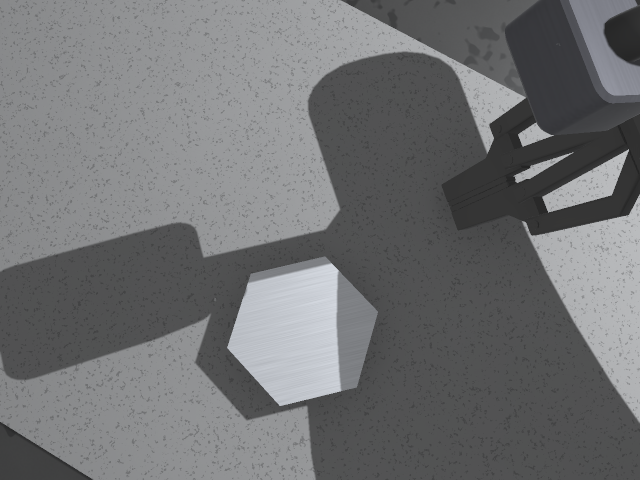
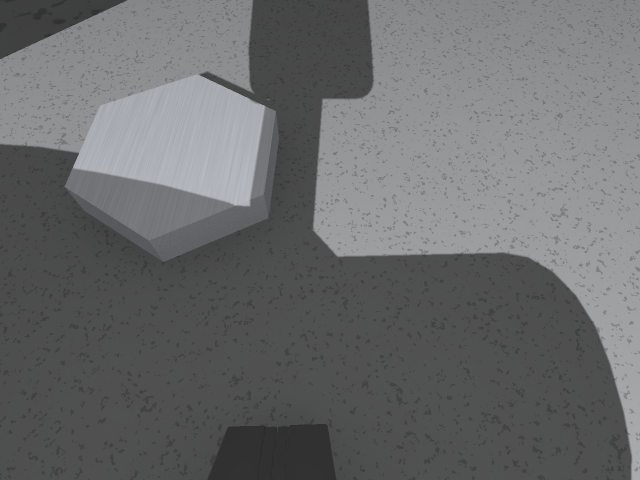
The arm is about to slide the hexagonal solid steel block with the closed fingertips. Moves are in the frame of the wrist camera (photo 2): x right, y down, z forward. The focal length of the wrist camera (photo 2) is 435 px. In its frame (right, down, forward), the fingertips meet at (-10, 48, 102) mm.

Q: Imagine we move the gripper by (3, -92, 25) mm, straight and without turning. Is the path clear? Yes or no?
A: Yes

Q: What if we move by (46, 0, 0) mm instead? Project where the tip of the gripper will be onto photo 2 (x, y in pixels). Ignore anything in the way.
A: (474, 443)
